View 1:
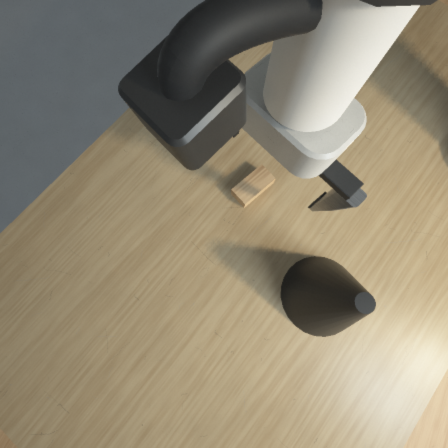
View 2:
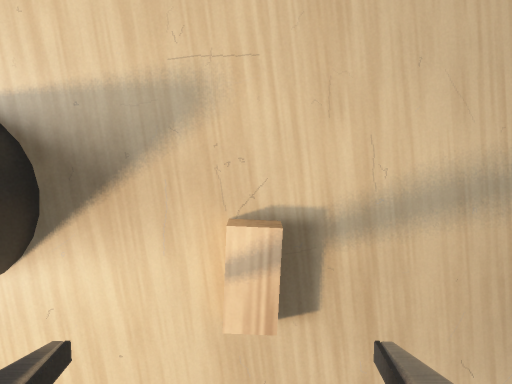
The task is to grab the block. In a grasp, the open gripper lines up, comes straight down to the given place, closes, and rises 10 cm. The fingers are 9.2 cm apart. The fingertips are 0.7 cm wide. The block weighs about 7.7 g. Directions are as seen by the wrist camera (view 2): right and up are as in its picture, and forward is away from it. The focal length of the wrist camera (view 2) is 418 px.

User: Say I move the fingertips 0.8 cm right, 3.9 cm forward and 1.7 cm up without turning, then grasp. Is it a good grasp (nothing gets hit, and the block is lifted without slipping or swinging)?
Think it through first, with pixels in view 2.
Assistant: Open fingertips: (135, 270) and (366, 270)
Their height above the table: 0.9 cm
Way in: clear.
The fingers overlap it by 0.5 cm from their tips.
Width at the pads: 2.0 cm
Once gripped, the pads press on it head-on.
Weight: about 7.7 g
Center of mass: (252, 275), 0.3 cm horizontally from the middle of where it's gripped
The pads can hold that.
Answer: Yes
